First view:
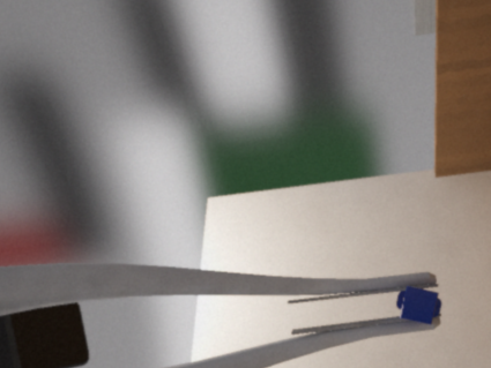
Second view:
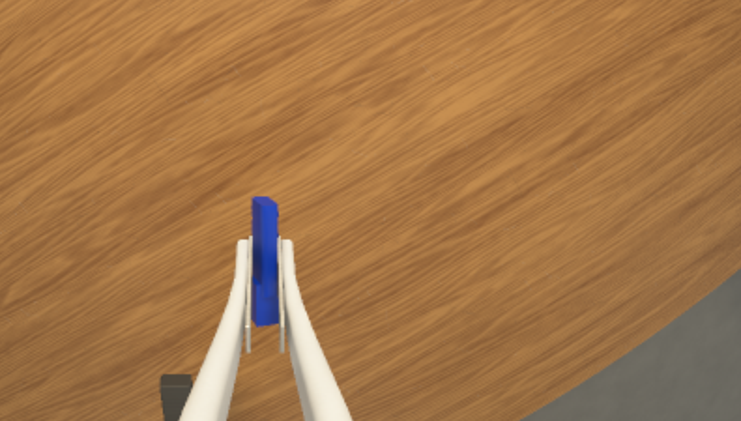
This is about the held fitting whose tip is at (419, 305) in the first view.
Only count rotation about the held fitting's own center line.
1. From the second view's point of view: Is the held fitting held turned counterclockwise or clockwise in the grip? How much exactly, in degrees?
counterclockwise, 19 degrees
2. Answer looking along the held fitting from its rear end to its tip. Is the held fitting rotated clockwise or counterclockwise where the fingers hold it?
counterclockwise
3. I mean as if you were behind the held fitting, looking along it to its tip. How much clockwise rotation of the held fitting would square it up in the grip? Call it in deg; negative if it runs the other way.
19
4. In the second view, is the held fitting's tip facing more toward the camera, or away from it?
away
